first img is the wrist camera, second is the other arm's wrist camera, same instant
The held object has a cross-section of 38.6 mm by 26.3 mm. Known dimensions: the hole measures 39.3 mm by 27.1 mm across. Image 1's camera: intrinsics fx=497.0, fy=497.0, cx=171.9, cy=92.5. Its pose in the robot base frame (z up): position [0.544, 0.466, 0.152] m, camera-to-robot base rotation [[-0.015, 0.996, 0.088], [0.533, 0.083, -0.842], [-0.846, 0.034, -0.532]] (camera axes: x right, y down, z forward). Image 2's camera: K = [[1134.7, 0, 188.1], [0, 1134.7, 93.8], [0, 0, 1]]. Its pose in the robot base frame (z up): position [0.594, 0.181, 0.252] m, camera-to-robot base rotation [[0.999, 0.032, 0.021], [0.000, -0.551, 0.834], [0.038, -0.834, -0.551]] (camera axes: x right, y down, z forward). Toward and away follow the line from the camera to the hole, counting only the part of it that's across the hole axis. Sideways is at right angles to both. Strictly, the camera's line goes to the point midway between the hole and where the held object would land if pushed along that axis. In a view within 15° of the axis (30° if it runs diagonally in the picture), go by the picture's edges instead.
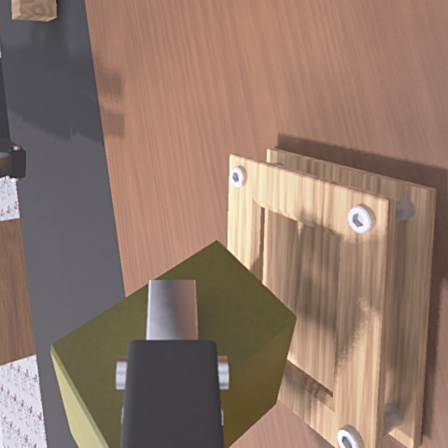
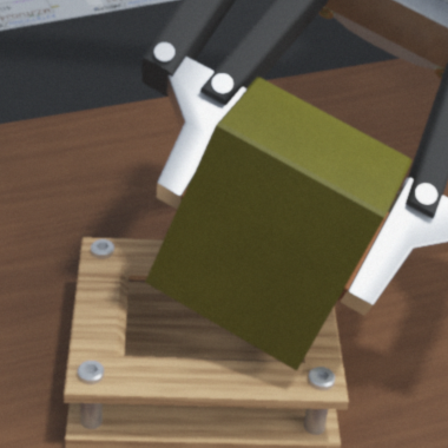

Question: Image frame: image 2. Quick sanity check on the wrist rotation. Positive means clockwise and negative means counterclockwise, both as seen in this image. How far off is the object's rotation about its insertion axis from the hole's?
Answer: 23.6°
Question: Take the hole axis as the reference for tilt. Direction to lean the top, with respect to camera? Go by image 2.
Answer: Toward the camera.
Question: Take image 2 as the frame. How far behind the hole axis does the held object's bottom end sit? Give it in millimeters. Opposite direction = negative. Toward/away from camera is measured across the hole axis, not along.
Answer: -4
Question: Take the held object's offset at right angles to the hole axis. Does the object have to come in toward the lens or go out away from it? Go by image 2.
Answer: out
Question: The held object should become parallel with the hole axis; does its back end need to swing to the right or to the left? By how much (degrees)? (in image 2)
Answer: 17.4 degrees left
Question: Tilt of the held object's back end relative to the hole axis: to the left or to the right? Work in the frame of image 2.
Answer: Right
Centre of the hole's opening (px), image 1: [290, 296]
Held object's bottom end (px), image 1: [248, 321]
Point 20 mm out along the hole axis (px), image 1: [229, 317]
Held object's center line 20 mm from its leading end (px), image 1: [187, 369]
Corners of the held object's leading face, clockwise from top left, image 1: [220, 242], [296, 316], [276, 398], [213, 325]
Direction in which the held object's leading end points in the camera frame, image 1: [0.80, -0.33, 0.50]
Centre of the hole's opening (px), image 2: [209, 311]
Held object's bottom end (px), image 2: [238, 296]
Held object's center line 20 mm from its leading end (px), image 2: [271, 232]
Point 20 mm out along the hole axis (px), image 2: [213, 248]
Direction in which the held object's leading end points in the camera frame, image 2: [-0.34, 0.80, 0.50]
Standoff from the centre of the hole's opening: 10 mm
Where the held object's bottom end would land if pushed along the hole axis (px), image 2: [236, 326]
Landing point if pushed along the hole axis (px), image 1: [276, 311]
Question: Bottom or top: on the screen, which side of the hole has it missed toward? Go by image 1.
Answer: bottom
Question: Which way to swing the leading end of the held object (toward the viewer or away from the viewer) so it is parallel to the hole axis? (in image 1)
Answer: Away
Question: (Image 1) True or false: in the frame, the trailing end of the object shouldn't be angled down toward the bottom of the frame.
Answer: True
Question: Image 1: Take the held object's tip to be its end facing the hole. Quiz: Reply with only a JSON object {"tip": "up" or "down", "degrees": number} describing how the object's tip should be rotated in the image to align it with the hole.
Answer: {"tip": "down", "degrees": 14.7}
